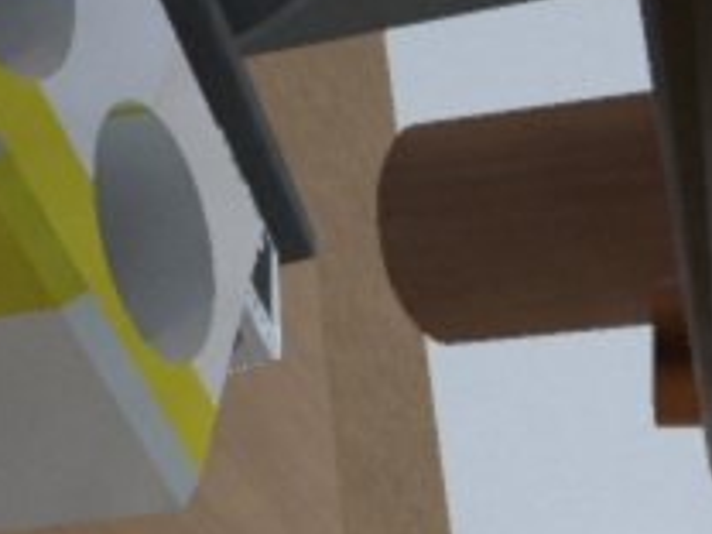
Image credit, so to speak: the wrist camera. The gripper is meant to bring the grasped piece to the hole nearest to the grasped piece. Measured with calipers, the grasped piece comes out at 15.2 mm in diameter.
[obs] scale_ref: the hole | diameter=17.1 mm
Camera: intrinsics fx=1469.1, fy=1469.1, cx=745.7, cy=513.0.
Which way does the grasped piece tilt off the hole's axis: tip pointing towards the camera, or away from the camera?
away
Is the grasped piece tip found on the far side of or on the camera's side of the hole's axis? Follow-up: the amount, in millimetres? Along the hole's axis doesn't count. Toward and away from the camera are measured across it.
far side, 6.7 mm
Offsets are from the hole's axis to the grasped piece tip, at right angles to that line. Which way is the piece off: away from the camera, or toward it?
away
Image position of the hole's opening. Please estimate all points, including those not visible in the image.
x=159, y=234
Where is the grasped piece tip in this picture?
x=424, y=237
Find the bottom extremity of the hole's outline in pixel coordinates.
x=186, y=364
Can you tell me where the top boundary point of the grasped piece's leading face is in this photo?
x=408, y=138
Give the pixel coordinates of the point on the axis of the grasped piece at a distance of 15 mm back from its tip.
x=628, y=212
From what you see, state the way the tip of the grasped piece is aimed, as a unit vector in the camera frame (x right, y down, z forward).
[-0.96, 0.06, 0.26]
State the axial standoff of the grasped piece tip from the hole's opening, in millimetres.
15.6 mm
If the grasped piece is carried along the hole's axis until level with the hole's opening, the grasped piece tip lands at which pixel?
x=205, y=265
